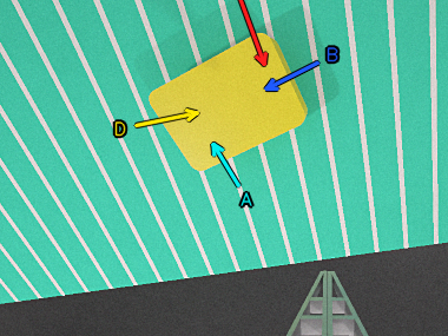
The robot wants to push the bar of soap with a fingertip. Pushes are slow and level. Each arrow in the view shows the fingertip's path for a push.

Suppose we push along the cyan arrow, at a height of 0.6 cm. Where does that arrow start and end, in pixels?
From (238, 185) to (213, 144)

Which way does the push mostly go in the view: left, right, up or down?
up

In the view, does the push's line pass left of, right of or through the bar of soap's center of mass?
Left of it

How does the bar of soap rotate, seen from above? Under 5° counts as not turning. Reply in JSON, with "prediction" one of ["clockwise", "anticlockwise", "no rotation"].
{"prediction": "clockwise"}
